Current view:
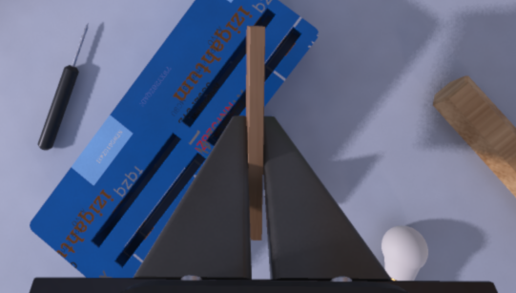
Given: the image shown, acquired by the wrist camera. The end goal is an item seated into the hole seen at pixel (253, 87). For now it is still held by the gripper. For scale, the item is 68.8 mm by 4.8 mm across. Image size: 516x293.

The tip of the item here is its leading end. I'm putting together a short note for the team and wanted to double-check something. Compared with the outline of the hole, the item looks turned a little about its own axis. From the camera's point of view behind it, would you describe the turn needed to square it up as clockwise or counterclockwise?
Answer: Clockwise
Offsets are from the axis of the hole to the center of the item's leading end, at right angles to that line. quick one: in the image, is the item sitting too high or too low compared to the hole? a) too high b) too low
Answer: b
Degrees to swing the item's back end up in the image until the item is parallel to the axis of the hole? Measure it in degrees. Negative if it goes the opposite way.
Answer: 8
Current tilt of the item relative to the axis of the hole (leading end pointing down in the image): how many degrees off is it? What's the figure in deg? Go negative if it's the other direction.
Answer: -8
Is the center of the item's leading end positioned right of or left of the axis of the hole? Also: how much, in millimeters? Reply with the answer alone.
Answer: left, 0.3 mm
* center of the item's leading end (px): (251,103)
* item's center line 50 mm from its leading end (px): (255,132)
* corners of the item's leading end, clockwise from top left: (246,25), (257,25), (255,178), (245,178)
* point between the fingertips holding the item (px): (253,120)
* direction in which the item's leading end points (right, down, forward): [0.03, -0.13, 0.99]
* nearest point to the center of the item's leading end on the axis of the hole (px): (252,88)
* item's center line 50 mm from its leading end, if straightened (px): (243,112)
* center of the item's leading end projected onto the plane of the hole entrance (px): (253,101)
